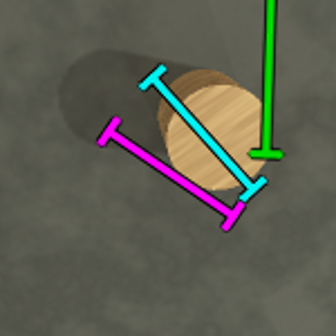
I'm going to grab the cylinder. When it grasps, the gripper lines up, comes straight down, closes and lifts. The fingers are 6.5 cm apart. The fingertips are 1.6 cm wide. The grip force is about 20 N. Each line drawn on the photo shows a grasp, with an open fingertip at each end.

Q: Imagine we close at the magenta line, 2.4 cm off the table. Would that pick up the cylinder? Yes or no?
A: No
